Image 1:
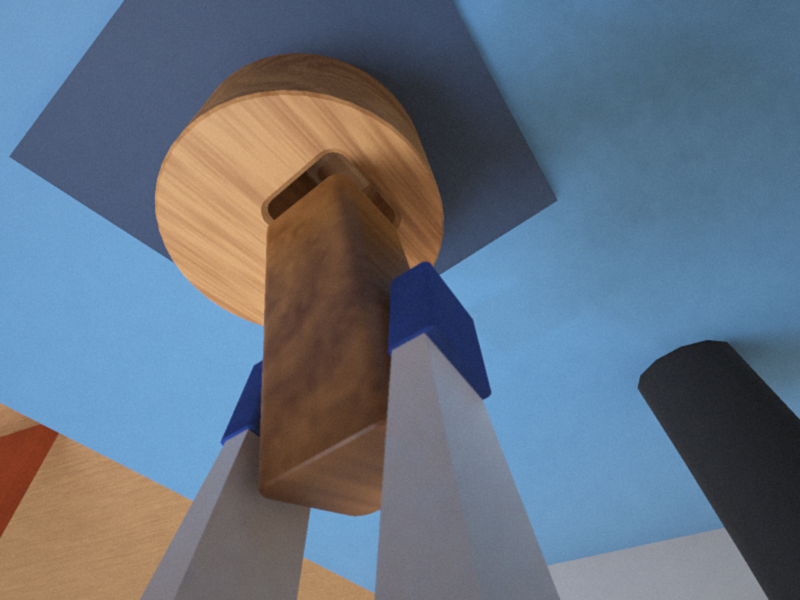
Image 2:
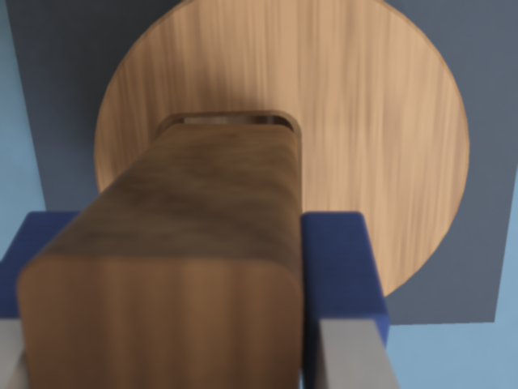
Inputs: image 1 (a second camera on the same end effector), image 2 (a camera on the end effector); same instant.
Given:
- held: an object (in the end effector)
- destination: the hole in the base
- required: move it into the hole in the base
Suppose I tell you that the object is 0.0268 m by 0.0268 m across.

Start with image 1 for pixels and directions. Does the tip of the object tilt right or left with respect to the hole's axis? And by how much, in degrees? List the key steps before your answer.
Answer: Tip at (334, 232)
50 mm back along its center line: (360, 391)
If it were straight, that would be at (331, 387)
The difference has a component of 30.0 px right
At about 5.57 px/mm, that's 30.0 / 5.57 = 5.4 mm
Its tail end leans asin(5.4 / 50) = 6° that way, so its tip points left
Answer: Left, 6 degrees
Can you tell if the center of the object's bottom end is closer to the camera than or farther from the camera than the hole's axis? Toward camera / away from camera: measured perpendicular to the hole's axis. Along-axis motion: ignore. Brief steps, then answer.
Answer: Image 1: tip at (334, 232), hole at (333, 216)
Image 2: tip at (230, 188), hole at (230, 181)
Let g be the gap along the axis, d the offset away from image 1's camera, and s the offset to the right in image 1
s ≈ 0.5 mm
In image 1 it looks 4.2 mm out along the axis: 0.51 g + 0.86 d = 4.2
In image 2 it looks 1.6 mm out along the axis: 0.38 g - 0.76 d - 0.53 s = 1.6
Solving: g = 6.7 mm, d = 0.9 mm
Answer: Farther
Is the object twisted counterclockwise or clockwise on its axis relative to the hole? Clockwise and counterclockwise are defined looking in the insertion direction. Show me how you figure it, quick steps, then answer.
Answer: Across its tip, its midline runs from (299, 259) to (372, 204)
Matched to the hole, that would run from (300, 259) to (371, 203)
So it's rolled about 2° clockwise
Answer: Clockwise
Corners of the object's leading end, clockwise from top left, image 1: (262, 230), (339, 168), (400, 234), (330, 283)
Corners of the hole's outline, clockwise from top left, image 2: (160, 121), (294, 116), (295, 236), (172, 240)
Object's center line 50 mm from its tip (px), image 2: (189, 307)
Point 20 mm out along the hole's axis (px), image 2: (226, 221)
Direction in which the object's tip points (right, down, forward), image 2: [0.05, -0.30, 0.95]
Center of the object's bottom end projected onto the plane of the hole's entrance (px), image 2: (231, 176)
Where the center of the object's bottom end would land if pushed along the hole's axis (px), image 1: (334, 219)
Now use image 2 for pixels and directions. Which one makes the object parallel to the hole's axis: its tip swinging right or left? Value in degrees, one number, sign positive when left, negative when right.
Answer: 4
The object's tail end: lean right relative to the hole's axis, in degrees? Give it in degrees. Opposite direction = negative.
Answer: -4
